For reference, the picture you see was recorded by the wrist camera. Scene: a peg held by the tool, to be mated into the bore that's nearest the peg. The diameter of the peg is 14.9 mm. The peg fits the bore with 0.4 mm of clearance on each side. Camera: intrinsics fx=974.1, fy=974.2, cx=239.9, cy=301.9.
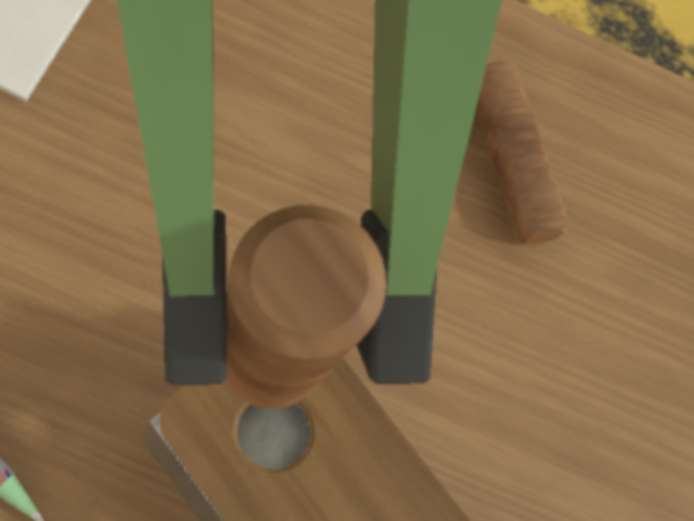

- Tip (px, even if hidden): (271, 359)
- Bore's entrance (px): (273, 431)
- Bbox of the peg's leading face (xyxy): [234, 323, 307, 396]
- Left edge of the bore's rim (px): (237, 431)
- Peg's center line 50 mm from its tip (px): (304, 287)
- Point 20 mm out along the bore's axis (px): (278, 422)
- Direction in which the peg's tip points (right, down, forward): [-0.03, 0.20, 0.98]
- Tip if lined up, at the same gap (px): (296, 389)
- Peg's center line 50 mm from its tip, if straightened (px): (294, 276)

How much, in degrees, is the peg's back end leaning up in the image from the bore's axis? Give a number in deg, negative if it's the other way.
-1.2

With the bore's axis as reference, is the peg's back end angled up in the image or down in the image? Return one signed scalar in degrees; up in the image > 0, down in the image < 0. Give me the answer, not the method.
-1.2

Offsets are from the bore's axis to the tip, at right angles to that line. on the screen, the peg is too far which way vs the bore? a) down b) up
b

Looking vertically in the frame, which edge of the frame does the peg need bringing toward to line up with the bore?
The bottom edge

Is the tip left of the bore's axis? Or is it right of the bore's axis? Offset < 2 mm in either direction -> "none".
Left

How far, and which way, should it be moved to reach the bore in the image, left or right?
3.7 mm right
